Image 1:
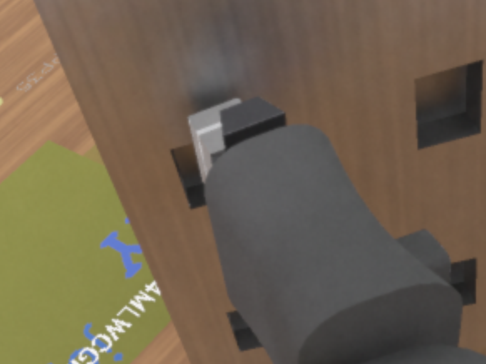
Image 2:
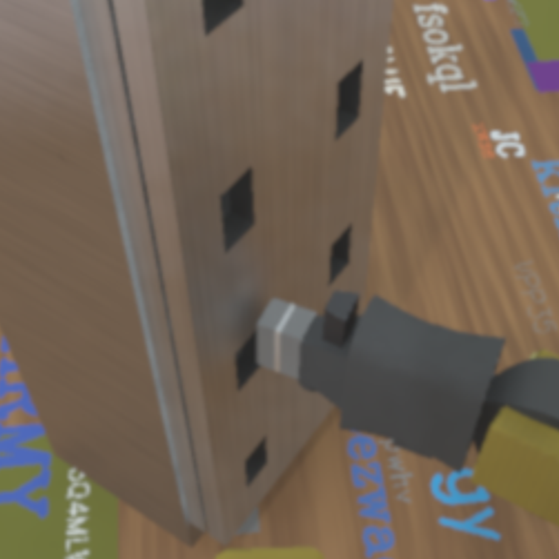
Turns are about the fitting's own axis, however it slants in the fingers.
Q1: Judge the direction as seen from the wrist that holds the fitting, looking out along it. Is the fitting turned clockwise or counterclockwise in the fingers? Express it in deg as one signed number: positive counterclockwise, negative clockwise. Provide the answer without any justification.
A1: +19

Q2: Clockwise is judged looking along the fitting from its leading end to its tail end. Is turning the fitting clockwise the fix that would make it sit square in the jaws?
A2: no

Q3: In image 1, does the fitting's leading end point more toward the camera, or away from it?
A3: away

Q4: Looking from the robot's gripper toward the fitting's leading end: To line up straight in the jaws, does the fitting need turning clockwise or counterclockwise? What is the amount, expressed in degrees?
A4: 19° clockwise

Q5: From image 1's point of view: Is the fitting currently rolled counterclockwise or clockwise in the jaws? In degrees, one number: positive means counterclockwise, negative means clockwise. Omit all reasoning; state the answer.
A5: +19
